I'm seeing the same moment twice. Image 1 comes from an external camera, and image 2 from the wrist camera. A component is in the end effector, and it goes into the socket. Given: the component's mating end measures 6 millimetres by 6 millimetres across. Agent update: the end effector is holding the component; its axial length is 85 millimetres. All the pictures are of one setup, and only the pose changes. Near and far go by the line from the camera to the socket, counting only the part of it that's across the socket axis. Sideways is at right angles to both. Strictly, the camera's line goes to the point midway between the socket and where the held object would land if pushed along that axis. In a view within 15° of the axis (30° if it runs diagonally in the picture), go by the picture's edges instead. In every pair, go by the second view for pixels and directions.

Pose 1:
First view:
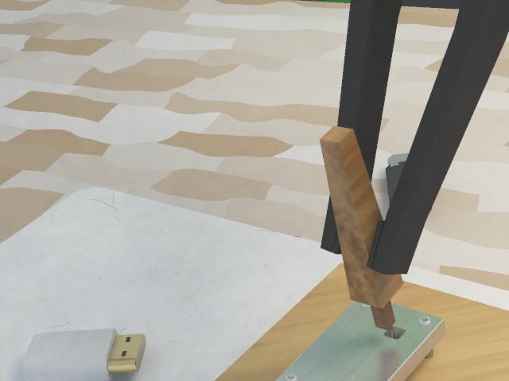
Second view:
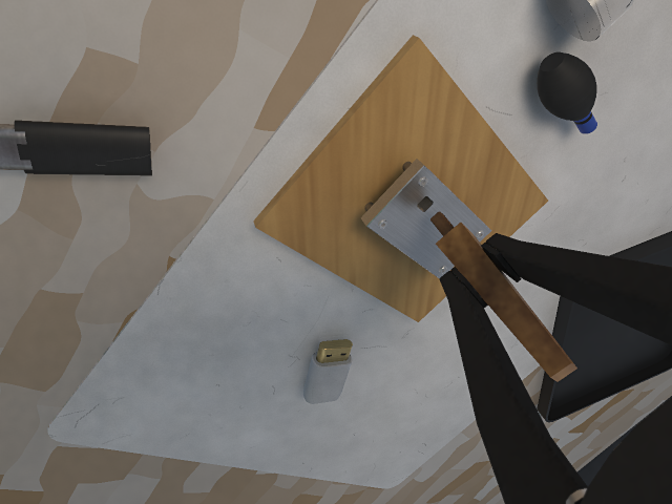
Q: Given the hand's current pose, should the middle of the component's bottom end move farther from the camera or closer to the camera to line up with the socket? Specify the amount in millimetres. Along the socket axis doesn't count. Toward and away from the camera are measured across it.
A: 4.8 mm closer
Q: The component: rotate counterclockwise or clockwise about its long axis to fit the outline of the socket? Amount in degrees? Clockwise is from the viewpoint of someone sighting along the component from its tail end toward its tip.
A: 2° counterclockwise
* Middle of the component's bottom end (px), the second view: (437, 217)
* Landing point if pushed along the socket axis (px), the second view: (429, 210)

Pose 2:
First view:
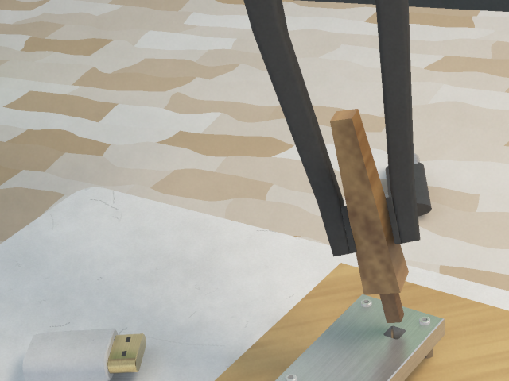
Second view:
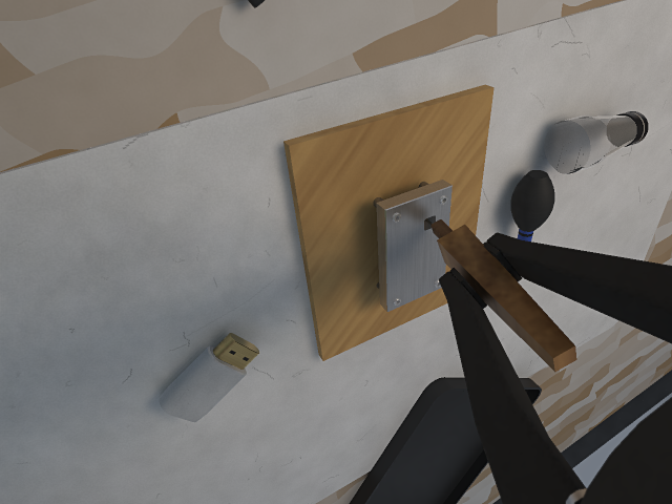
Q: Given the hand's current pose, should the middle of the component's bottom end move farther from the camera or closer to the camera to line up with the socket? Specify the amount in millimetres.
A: 1.0 mm farther
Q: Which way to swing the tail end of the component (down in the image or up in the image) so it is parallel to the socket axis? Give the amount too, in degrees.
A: 7° up
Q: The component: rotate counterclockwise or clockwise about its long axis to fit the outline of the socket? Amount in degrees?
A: 19° clockwise
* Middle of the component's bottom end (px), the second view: (437, 226)
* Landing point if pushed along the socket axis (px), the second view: (430, 220)

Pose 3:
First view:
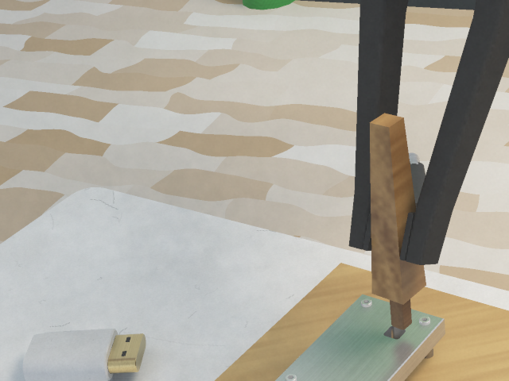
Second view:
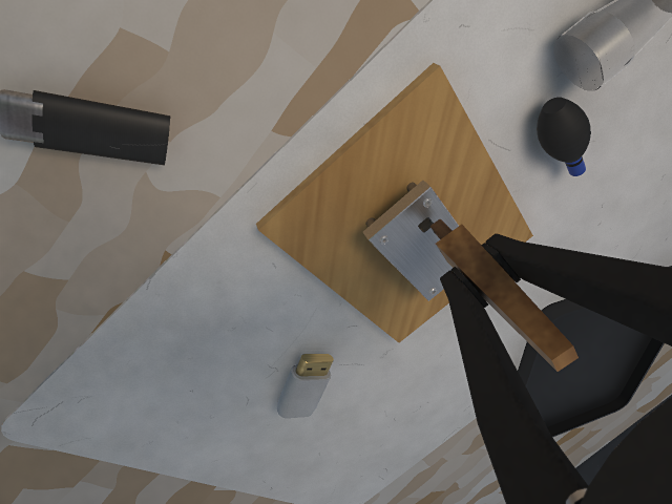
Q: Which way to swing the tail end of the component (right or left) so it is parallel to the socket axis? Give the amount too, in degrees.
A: 0°
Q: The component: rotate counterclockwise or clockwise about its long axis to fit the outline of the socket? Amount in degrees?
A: 5° counterclockwise
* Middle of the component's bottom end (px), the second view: (437, 226)
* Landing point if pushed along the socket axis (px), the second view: (431, 220)

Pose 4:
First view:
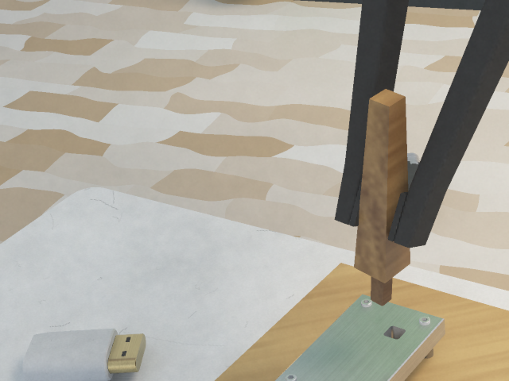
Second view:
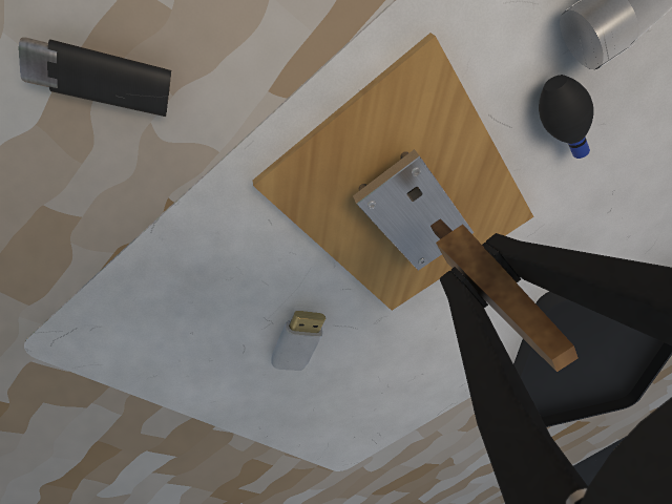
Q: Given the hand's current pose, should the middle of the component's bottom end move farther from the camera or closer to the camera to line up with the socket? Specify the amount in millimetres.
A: 7.2 mm closer
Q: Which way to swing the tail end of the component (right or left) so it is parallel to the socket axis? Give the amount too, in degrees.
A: 7° left
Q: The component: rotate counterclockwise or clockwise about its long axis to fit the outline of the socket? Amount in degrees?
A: 7° counterclockwise
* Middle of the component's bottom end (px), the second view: (437, 226)
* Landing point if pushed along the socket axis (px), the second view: (422, 202)

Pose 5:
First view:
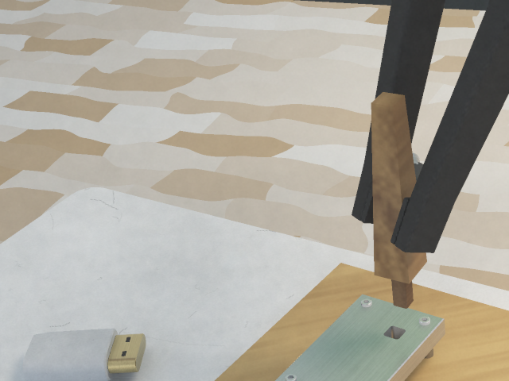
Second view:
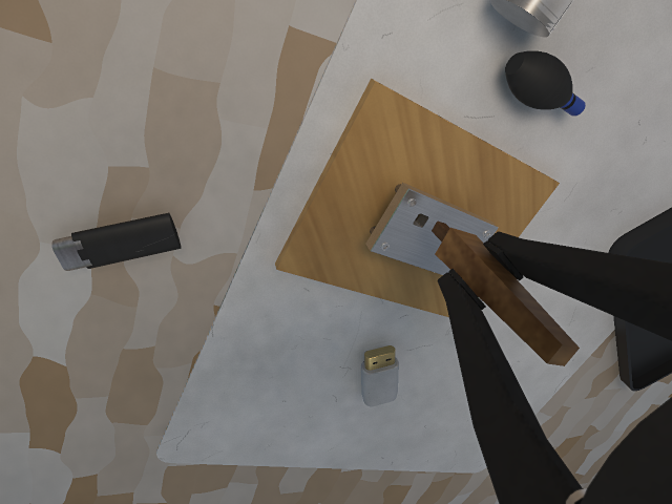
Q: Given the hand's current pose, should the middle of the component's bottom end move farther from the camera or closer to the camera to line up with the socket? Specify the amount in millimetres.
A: 2.2 mm farther
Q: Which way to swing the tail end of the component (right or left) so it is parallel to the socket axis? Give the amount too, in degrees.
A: 1° left
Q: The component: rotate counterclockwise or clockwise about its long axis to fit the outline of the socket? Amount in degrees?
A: 4° clockwise
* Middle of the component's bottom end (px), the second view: (438, 227)
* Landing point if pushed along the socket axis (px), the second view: (425, 212)
